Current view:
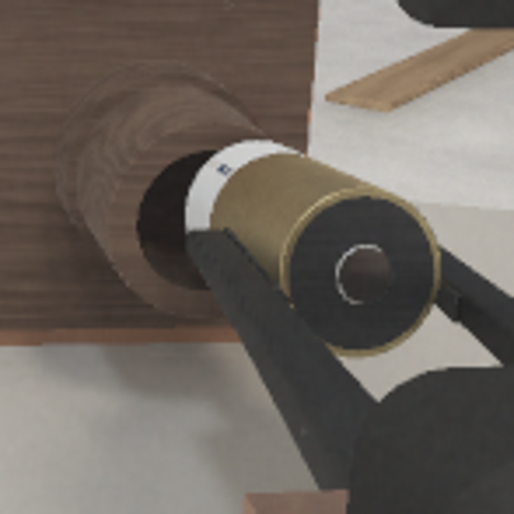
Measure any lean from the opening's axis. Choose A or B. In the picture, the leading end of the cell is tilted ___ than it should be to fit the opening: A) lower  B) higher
A

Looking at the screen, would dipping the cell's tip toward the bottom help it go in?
No

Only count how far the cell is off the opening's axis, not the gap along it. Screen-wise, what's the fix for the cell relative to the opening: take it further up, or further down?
Take it further down on the screen.

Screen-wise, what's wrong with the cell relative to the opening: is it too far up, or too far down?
It's too far up on the screen.

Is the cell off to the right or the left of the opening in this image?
The right
